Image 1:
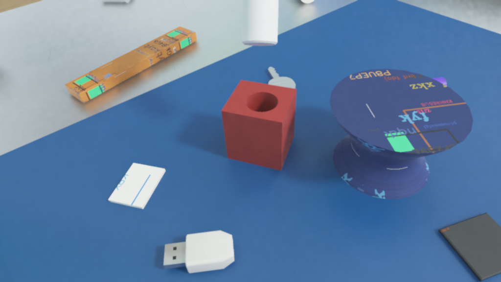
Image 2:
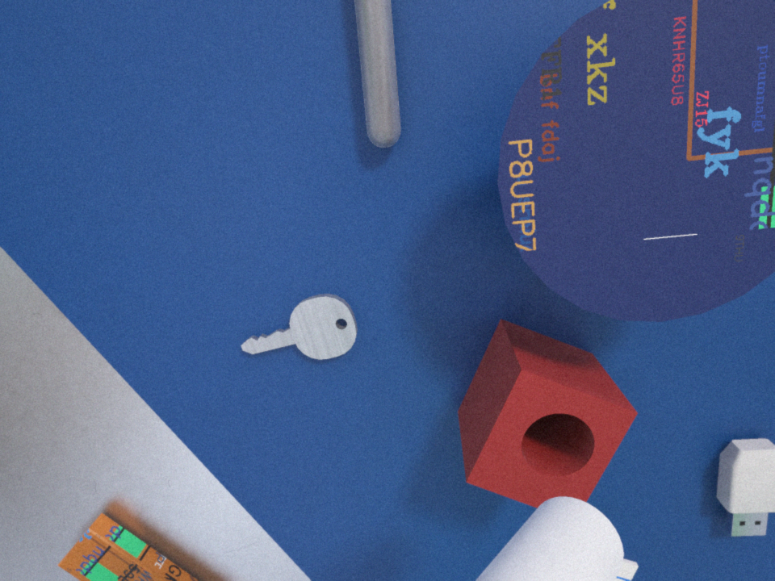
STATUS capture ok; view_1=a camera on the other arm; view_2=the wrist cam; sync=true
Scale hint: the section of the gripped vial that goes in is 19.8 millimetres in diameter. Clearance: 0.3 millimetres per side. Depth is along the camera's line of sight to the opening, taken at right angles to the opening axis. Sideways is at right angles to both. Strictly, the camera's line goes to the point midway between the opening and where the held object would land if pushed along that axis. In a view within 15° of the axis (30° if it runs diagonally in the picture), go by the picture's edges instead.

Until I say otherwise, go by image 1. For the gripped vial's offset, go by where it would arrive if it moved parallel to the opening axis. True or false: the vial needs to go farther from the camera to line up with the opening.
False
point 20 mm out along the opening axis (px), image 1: [261, 74]
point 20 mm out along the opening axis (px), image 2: [576, 489]

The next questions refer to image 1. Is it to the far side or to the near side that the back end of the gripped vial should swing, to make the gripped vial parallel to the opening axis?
near side

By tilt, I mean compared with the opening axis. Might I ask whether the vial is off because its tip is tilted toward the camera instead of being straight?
Yes
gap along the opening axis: 36.8 mm
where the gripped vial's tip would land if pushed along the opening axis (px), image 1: [261, 97]
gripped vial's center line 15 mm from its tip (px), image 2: [551, 576]
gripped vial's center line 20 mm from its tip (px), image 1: [260, 6]
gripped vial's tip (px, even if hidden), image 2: [577, 538]
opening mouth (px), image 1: [261, 101]
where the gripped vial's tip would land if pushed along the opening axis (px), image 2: [542, 446]
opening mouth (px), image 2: [557, 445]
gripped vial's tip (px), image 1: [259, 44]
